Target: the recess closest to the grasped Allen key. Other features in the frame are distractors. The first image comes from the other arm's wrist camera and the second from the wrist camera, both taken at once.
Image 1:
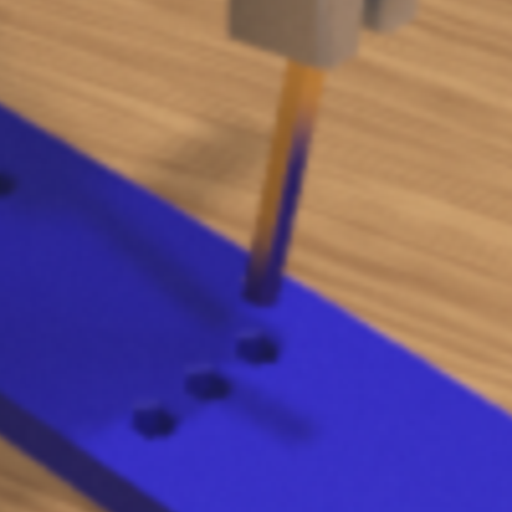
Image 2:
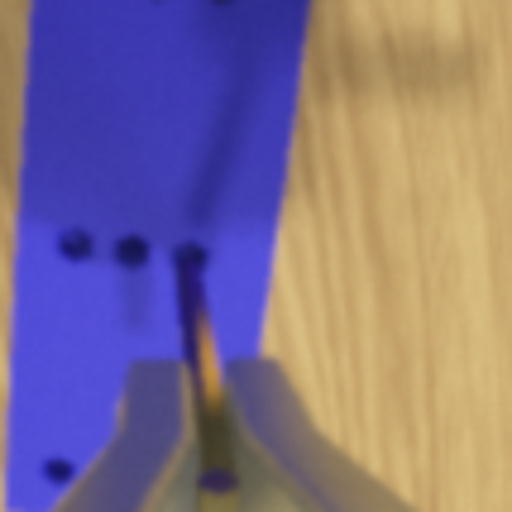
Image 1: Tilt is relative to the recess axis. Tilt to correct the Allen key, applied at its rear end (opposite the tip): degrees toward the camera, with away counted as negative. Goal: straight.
4°

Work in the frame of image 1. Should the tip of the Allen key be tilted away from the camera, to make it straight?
Yes

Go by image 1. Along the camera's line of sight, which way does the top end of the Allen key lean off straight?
Away from the camera

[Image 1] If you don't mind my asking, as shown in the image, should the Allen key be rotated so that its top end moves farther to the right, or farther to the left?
Its top end should move 3° farther to the left.
